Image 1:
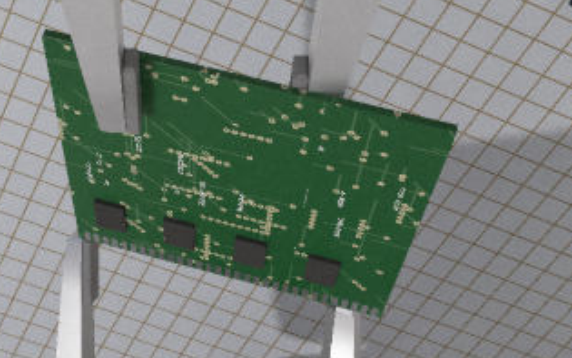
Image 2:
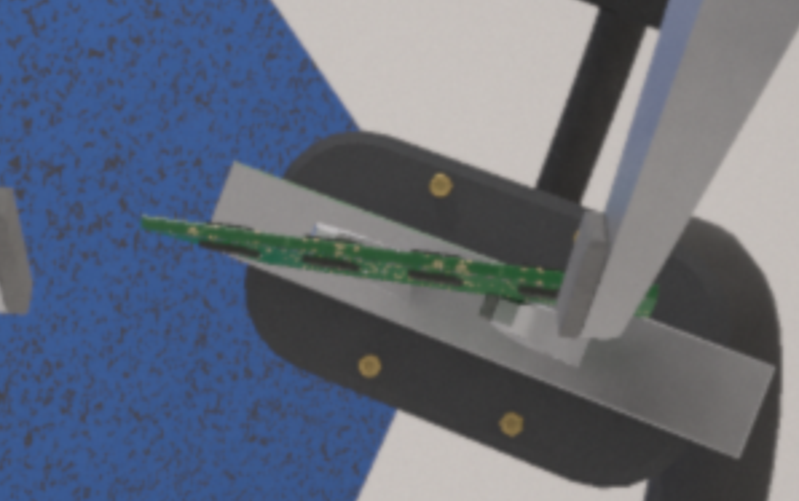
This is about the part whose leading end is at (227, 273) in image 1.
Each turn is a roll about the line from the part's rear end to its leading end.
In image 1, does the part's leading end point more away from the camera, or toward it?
Away

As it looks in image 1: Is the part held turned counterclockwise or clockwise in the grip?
Clockwise

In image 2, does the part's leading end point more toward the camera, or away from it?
Toward
